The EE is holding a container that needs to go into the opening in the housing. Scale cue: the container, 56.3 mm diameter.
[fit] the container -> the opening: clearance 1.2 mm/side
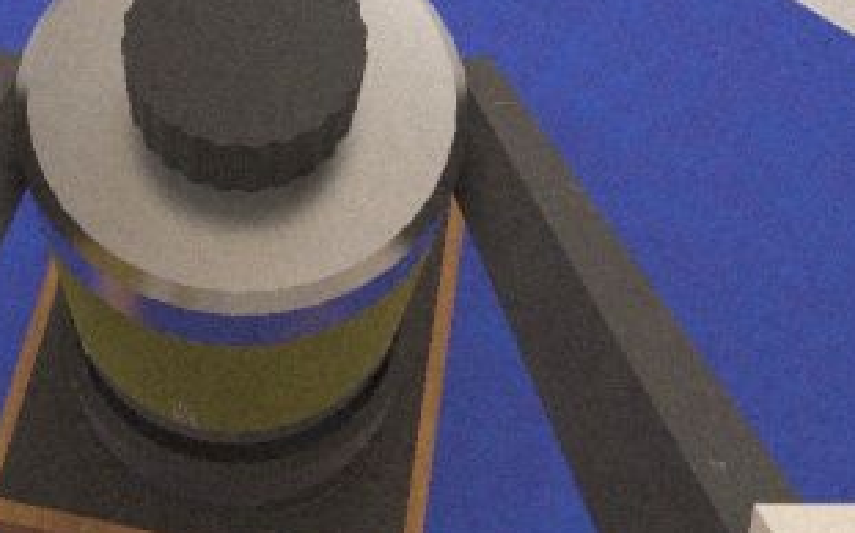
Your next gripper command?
It's lined up and straight, so guide it straight in.
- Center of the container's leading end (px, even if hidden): [237, 279]
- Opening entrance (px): [237, 292]
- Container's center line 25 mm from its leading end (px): [239, 223]
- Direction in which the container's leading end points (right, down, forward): [-0.04, 0.49, 0.87]
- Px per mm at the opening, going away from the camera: 5.4
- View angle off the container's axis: 20.0°
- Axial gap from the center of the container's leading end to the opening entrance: 7 mm
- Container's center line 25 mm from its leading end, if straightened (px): [237, 223]
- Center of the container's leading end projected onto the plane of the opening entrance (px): [237, 292]
